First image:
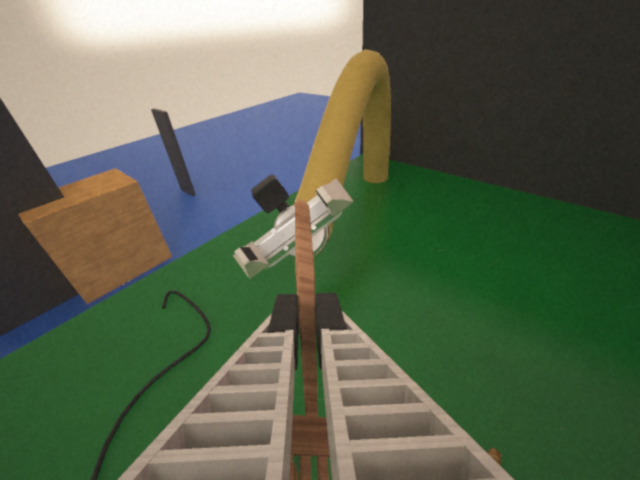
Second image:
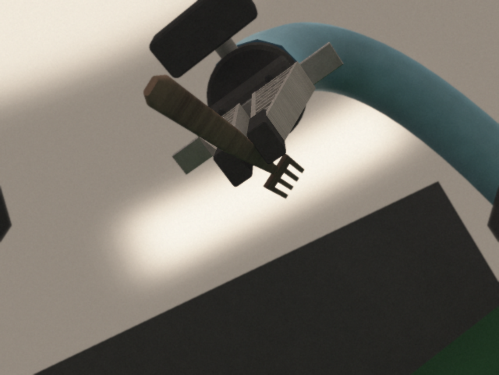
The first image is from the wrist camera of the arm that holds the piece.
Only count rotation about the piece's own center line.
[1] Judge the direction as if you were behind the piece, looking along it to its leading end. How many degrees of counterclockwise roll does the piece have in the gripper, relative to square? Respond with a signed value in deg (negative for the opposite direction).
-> -25
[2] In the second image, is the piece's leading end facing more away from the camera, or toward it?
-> Toward
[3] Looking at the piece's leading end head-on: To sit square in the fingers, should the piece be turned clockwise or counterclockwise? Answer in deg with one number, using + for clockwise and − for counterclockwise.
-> +25
